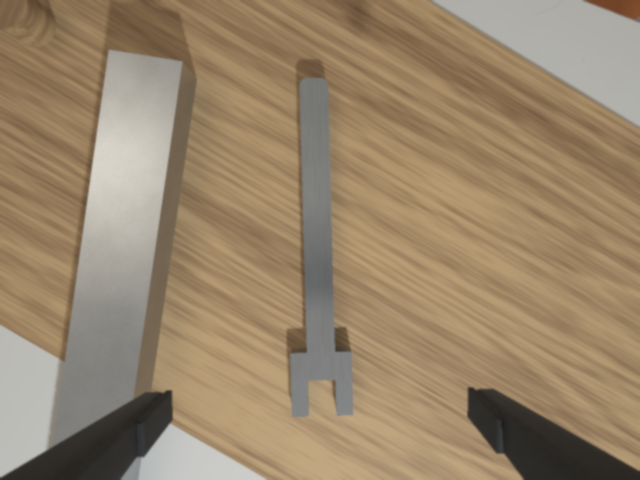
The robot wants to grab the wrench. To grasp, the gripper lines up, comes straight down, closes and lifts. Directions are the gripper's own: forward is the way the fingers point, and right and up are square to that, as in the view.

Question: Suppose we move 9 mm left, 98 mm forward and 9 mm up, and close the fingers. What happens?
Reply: It's held firmly, and lifts cleanly.
